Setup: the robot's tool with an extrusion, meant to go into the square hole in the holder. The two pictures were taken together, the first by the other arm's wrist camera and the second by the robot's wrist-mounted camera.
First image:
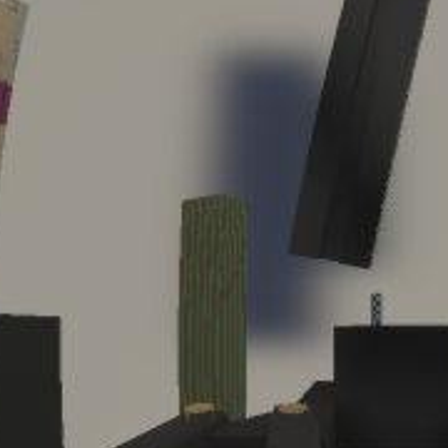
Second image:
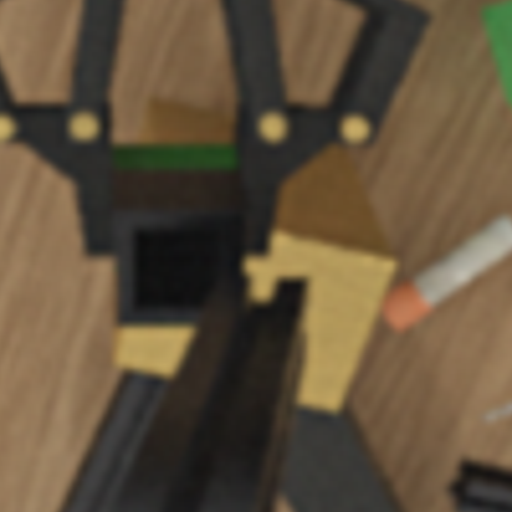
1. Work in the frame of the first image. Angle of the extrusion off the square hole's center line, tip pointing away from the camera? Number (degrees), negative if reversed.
11

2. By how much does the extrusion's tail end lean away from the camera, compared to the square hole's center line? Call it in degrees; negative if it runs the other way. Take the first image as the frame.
-11

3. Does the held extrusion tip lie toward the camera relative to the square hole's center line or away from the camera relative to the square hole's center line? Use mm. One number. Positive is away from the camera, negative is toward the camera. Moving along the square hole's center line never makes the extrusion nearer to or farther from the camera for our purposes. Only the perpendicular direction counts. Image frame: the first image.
3

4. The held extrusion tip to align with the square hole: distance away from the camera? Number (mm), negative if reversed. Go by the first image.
-3

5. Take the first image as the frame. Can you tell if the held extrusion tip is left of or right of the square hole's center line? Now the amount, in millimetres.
13 mm left

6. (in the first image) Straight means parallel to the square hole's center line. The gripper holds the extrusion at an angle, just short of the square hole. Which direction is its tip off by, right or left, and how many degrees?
Left, 11 degrees

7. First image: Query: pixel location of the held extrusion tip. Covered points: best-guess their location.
(332, 259)

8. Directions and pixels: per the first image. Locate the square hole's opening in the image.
(403, 327)

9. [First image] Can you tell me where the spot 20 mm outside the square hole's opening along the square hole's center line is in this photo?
(403, 221)

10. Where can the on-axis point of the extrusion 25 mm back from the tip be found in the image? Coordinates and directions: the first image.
(358, 132)

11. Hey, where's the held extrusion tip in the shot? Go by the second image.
(264, 317)

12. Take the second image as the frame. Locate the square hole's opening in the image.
(180, 270)

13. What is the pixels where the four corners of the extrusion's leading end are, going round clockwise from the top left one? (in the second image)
(221, 272), (309, 277), (306, 361), (220, 356)

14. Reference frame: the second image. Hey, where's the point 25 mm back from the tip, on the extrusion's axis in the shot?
(248, 366)

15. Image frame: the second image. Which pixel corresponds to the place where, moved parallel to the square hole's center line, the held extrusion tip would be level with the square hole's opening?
(256, 283)

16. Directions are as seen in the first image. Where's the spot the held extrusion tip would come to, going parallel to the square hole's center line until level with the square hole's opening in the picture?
(332, 328)

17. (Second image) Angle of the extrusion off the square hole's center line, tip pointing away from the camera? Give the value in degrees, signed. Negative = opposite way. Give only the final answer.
12

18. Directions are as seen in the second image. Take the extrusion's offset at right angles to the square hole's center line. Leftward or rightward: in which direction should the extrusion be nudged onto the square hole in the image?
Leftward

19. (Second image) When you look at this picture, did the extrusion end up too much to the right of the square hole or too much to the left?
right
